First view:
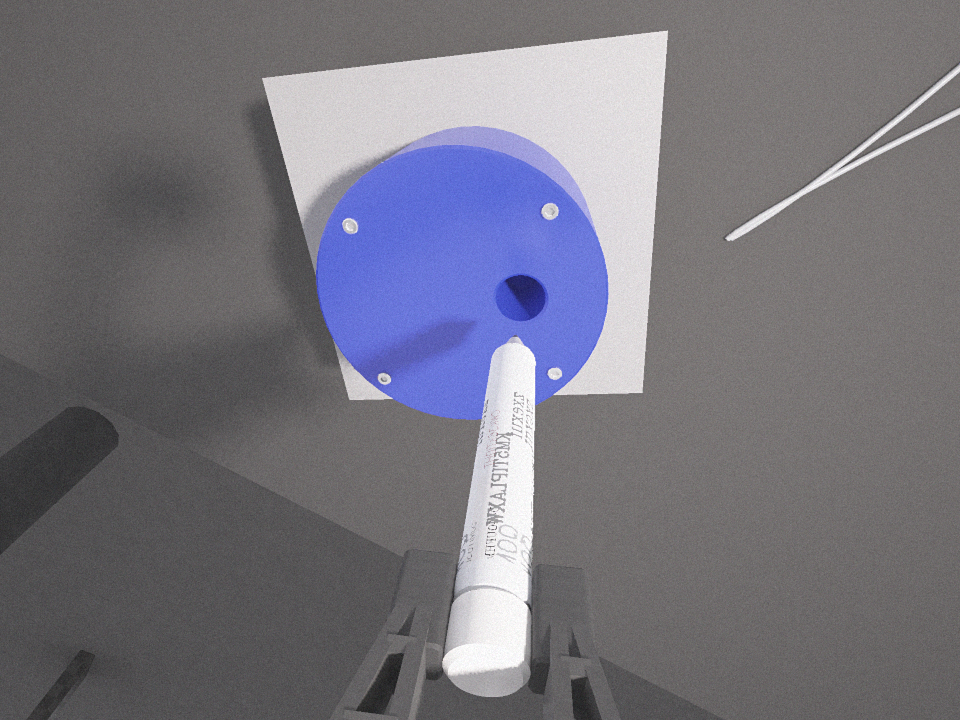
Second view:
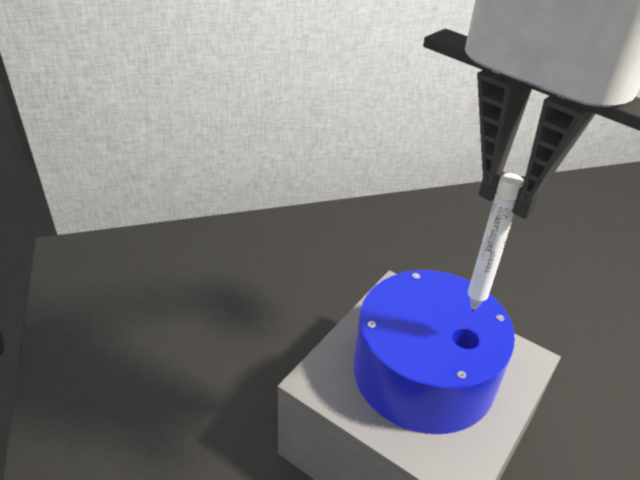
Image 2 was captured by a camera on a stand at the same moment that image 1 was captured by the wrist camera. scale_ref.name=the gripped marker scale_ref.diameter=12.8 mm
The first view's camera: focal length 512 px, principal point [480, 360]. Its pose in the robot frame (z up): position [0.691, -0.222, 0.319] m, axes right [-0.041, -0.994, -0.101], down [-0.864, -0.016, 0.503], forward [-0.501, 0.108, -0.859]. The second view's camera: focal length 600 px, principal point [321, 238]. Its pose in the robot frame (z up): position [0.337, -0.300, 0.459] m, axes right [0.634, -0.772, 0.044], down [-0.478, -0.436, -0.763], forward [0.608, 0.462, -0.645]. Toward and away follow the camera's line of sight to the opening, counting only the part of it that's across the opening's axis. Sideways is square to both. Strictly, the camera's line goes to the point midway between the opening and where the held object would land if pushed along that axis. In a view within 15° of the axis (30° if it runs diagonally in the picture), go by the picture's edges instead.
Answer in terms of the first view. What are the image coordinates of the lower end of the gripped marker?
[515, 336]
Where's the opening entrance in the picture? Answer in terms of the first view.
[520, 299]
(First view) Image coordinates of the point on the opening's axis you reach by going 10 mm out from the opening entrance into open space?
[519, 311]
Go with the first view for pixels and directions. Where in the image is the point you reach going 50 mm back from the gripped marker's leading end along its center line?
[506, 435]
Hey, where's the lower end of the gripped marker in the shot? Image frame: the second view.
[472, 311]
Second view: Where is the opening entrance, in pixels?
[466, 337]
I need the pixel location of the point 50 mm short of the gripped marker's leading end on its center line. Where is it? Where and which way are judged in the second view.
[489, 254]
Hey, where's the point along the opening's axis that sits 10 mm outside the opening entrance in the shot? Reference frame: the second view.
[468, 328]
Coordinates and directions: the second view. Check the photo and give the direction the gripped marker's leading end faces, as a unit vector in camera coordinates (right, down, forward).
[-0.04, 0.76, 0.65]
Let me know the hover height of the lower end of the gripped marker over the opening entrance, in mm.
27 mm
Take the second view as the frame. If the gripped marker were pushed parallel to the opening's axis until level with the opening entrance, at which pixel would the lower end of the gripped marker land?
[464, 338]
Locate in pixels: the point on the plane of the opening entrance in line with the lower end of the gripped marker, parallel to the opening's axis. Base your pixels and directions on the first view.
[518, 302]
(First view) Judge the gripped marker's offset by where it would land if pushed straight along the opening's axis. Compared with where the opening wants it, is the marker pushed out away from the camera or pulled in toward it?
Pushed out
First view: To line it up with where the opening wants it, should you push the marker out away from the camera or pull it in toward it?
Pull in
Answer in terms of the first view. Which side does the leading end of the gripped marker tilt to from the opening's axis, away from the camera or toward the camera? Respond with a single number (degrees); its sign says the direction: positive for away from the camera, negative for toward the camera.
0
